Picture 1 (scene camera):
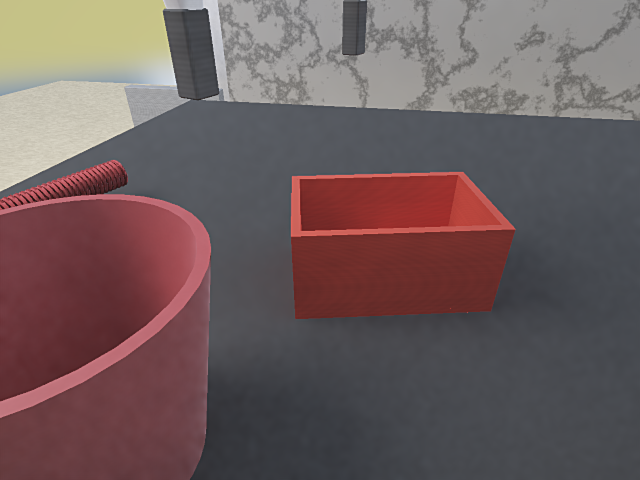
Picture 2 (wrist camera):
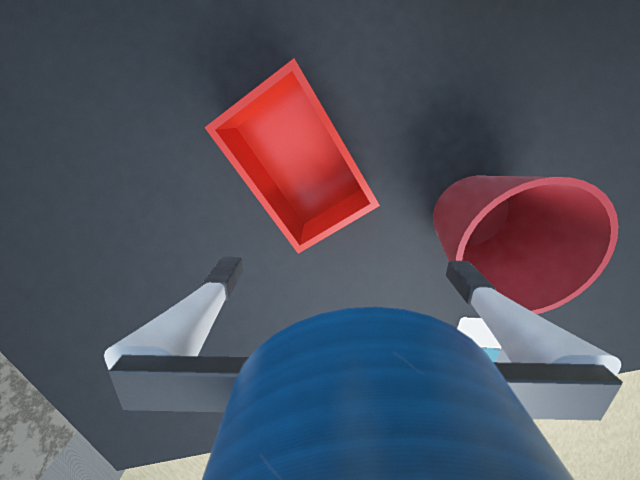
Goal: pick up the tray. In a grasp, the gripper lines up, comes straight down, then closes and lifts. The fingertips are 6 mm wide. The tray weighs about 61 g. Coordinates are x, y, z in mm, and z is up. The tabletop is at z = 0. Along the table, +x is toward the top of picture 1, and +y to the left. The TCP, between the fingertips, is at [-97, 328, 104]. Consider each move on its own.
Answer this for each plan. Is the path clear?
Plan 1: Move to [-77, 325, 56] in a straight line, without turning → Yes.
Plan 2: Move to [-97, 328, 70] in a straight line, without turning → Yes.
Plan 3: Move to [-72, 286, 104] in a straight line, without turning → Yes.
